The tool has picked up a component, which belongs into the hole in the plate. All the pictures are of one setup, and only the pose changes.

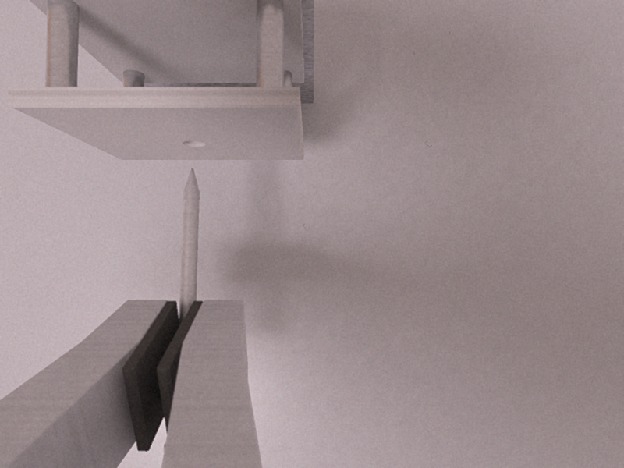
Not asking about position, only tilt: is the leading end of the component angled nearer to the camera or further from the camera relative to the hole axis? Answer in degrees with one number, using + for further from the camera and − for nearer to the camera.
+5
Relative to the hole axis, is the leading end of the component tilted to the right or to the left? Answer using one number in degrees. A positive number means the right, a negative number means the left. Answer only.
+1
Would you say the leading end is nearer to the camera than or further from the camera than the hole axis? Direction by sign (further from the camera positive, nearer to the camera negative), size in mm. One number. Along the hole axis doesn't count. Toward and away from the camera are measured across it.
+2
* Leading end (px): (192, 168)
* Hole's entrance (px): (194, 143)

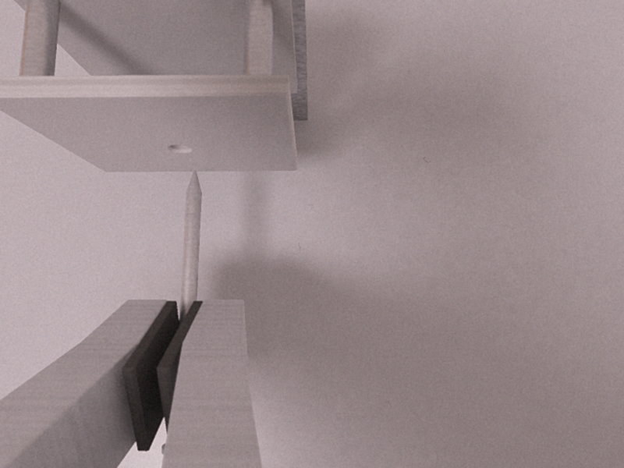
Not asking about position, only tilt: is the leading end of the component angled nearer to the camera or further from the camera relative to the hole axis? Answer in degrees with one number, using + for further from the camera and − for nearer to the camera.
+1
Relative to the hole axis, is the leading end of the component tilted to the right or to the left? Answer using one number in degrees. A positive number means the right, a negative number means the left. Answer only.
+1
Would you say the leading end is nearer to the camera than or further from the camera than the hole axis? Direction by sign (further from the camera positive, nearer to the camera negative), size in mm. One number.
+9
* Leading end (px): (195, 170)
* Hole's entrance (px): (179, 148)

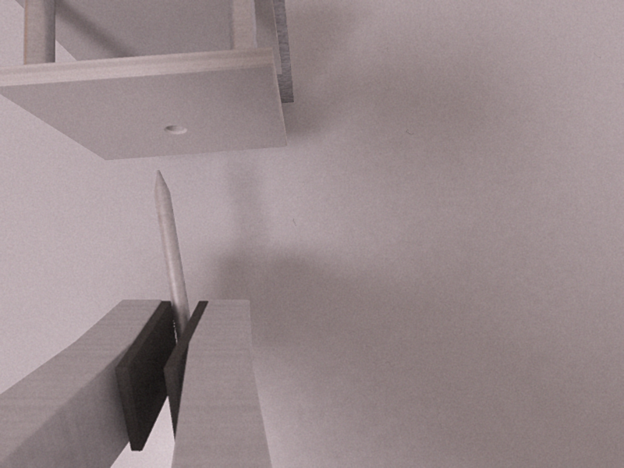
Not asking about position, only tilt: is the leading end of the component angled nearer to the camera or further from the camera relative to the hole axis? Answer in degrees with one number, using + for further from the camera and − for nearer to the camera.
-1
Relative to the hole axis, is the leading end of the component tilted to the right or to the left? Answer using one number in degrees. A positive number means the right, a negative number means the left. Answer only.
-7
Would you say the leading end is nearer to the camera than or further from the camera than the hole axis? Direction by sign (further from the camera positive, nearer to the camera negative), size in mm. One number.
+2
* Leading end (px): (158, 170)
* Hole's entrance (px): (175, 129)
